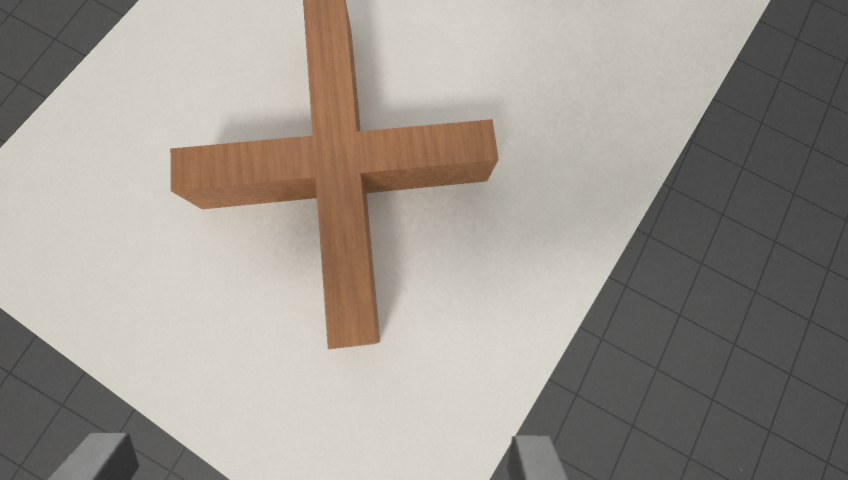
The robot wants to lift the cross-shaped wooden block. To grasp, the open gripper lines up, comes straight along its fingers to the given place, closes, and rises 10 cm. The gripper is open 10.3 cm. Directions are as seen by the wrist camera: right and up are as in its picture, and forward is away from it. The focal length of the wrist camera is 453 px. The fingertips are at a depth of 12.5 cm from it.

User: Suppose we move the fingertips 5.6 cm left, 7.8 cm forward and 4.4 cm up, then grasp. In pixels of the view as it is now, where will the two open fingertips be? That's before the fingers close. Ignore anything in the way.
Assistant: (120, 271) and (352, 275)

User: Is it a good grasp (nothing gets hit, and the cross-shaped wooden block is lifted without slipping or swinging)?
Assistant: No.

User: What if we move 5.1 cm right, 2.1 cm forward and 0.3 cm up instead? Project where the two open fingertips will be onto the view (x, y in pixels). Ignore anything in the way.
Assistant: (336, 410) and (653, 413)

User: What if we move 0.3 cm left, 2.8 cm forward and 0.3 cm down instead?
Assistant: (177, 421) and (483, 423)

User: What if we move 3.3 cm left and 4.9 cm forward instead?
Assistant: (129, 390) and (400, 392)

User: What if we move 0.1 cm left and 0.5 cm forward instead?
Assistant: (142, 442) and (503, 444)

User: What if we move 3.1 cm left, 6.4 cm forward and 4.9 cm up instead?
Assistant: (159, 261) and (407, 265)

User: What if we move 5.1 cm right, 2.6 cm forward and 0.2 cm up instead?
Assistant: (339, 407) and (645, 410)

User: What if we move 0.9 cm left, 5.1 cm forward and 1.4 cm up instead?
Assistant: (196, 353) and (462, 356)
